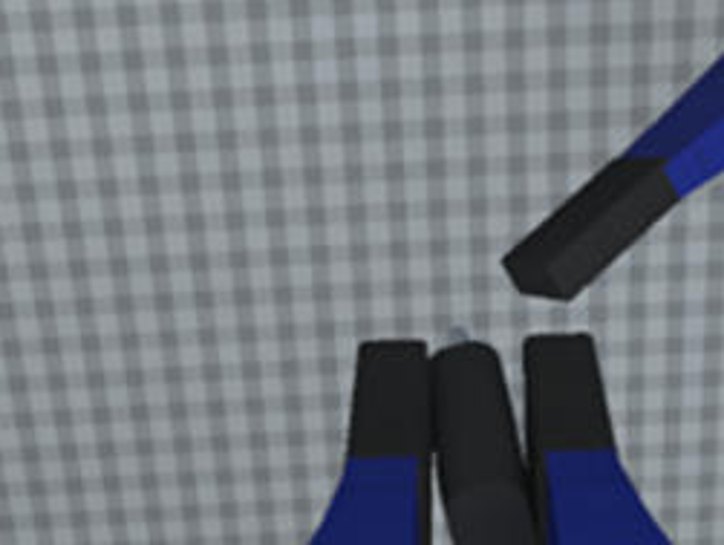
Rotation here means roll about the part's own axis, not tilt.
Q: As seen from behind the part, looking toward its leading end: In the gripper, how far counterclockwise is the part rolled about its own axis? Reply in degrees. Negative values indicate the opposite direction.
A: 11
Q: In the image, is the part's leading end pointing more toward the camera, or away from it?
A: away
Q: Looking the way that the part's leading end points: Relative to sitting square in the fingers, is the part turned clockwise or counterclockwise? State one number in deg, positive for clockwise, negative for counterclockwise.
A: -11
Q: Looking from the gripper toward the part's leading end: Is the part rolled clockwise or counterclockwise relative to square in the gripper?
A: counterclockwise
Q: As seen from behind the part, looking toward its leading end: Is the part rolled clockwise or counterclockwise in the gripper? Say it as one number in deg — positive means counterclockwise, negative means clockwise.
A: 11
